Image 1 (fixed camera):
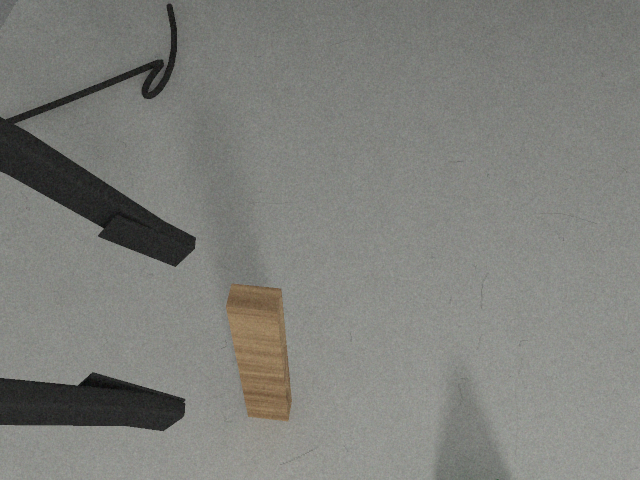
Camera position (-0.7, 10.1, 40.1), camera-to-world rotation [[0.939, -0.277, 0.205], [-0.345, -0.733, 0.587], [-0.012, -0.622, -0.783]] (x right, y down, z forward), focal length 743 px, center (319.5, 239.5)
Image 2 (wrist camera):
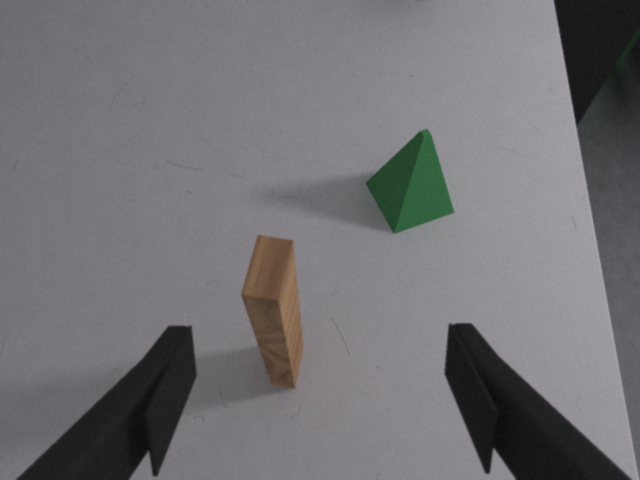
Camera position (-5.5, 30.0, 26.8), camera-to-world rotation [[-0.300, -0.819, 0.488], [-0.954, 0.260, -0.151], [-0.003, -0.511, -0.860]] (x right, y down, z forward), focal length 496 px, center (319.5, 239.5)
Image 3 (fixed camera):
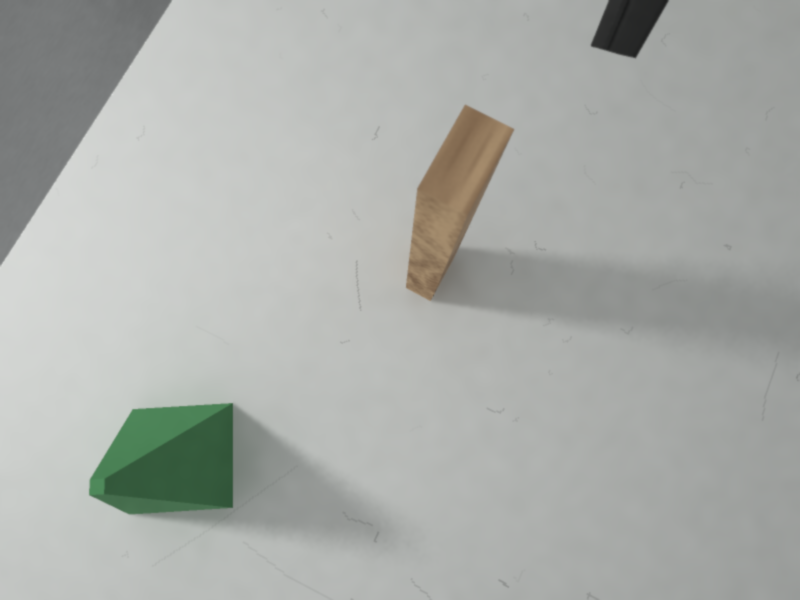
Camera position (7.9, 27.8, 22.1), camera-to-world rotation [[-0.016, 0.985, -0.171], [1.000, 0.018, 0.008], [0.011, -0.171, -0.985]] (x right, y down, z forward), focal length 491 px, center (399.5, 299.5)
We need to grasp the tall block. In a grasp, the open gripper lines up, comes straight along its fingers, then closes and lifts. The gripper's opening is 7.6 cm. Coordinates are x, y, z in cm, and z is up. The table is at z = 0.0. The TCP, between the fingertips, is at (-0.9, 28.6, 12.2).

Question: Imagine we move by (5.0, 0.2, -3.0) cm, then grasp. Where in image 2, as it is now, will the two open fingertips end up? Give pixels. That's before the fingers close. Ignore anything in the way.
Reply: (183, 261) and (371, 259)

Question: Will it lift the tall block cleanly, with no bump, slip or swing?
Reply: Yes

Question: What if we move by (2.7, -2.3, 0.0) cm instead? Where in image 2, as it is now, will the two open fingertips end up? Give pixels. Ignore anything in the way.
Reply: (248, 256) and (475, 254)

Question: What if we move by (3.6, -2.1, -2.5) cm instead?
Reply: (245, 267) and (442, 266)

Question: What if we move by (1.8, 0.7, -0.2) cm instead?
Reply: (165, 308) and (402, 306)

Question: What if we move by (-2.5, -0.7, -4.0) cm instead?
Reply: (251, 446) and (469, 444)

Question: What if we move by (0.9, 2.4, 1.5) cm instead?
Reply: (91, 327) and (364, 325)

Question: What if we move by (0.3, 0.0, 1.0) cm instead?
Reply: (185, 329) and (449, 327)

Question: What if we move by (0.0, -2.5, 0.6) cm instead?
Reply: (274, 319) and (528, 317)
